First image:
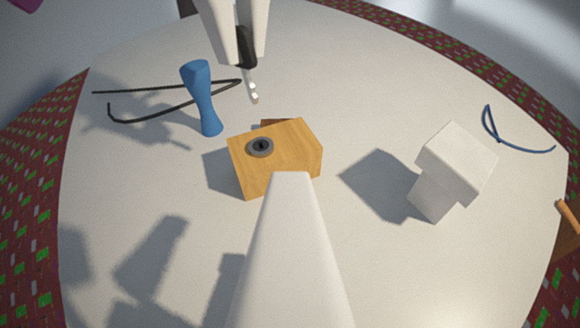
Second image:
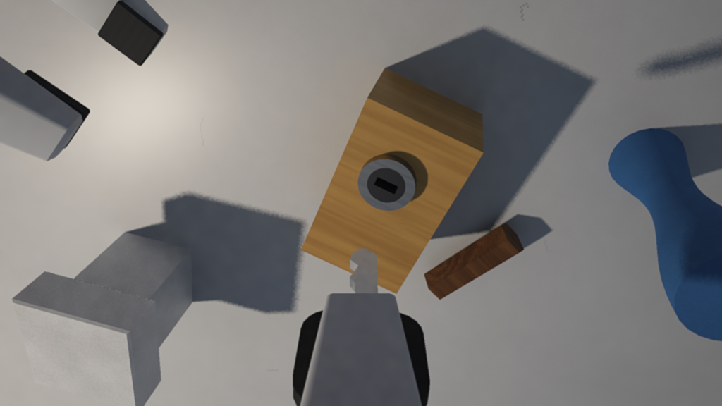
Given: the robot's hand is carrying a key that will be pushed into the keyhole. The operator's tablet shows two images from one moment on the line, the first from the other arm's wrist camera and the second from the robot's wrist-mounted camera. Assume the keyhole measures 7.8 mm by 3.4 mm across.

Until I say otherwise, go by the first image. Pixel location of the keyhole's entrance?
[260, 145]
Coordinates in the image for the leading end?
[255, 103]
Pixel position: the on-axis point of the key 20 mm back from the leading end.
[247, 76]
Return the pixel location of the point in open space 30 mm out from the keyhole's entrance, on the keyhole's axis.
[255, 114]
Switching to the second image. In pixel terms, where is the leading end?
[363, 252]
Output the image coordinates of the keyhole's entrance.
[386, 185]
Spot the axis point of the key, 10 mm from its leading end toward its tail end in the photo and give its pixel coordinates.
[363, 274]
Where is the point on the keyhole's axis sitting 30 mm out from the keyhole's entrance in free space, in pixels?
[370, 233]
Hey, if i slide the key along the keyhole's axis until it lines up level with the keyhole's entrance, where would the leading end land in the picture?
[385, 187]
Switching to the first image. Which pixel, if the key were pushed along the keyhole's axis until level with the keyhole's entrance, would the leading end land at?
[261, 145]
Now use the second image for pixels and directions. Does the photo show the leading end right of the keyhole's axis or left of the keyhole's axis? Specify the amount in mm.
0.1 mm left
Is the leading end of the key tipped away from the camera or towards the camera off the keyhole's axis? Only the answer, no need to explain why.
Away
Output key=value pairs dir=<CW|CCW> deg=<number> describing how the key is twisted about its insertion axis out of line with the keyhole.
dir=CCW deg=20
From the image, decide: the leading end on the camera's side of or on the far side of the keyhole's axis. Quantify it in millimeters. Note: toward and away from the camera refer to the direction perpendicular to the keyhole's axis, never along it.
0.7 mm to the far side
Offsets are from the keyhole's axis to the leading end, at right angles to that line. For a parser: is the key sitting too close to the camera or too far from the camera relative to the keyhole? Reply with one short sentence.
It is too far from the camera.
